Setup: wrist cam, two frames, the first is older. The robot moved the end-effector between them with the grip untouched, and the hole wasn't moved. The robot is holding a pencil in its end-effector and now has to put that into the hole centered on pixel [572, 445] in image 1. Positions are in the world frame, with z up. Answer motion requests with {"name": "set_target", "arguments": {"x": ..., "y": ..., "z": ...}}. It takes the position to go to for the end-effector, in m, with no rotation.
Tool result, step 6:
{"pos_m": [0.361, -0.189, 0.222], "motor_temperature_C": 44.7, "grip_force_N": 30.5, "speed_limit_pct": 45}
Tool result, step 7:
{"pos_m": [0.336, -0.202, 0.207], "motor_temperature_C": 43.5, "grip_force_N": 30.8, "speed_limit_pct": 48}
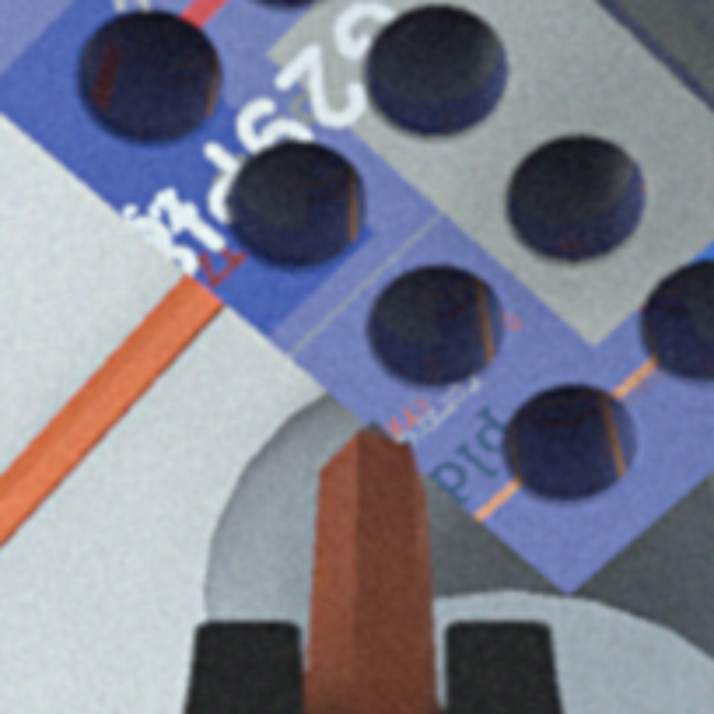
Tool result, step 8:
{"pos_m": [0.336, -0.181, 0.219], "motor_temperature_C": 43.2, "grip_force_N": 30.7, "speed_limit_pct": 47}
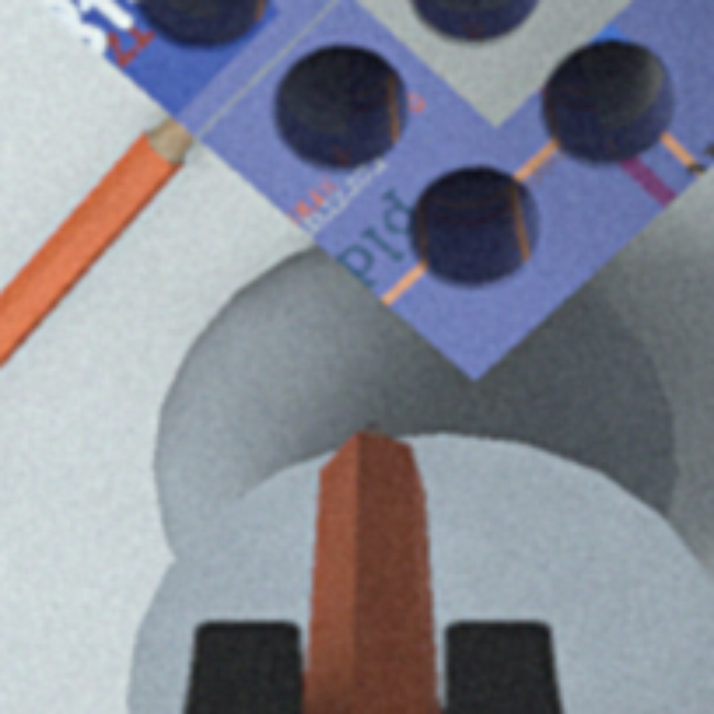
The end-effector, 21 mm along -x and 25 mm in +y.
{"name": "set_target", "arguments": {"x": 0.315, "y": -0.156, "z": 0.219}}
